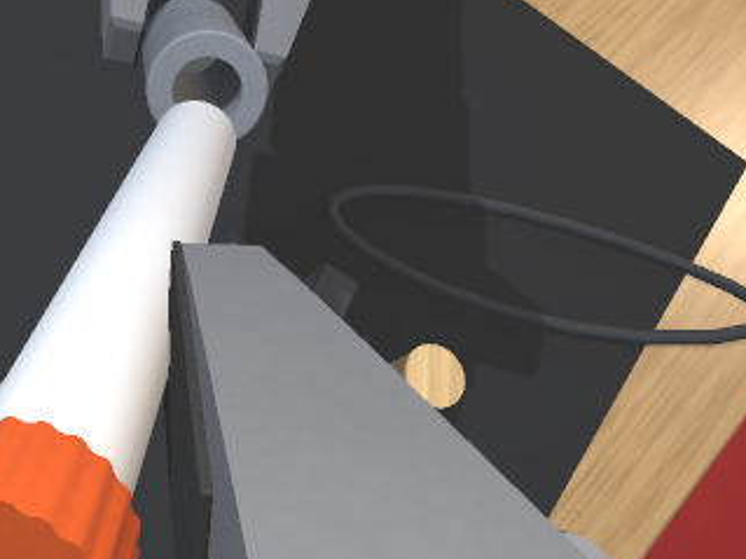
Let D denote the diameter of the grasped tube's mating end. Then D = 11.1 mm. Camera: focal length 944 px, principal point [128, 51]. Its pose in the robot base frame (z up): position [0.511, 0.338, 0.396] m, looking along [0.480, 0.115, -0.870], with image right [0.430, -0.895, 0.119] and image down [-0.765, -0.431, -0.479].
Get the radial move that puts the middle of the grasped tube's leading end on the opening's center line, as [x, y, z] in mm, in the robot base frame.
[1.8, -3.2, 0.6]
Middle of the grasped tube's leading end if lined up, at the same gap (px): [223, 135]
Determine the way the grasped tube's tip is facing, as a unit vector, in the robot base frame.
[0.70, 0.02, -0.71]
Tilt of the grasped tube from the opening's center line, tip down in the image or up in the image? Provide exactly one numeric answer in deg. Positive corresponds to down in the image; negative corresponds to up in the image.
0
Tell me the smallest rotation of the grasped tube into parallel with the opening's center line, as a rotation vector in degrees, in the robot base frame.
[8, 5, 8]
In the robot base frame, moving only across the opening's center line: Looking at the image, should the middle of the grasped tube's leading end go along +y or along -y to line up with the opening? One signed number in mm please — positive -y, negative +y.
3.2
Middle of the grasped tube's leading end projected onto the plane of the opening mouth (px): [184, 92]
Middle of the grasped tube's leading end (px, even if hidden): [196, 137]
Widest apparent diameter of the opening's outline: 70 px
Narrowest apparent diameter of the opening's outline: 67 px
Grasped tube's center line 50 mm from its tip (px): [122, 306]
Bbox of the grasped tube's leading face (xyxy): [161, 102, 232, 171]
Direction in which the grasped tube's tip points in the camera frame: [0.20, -0.21, 0.96]
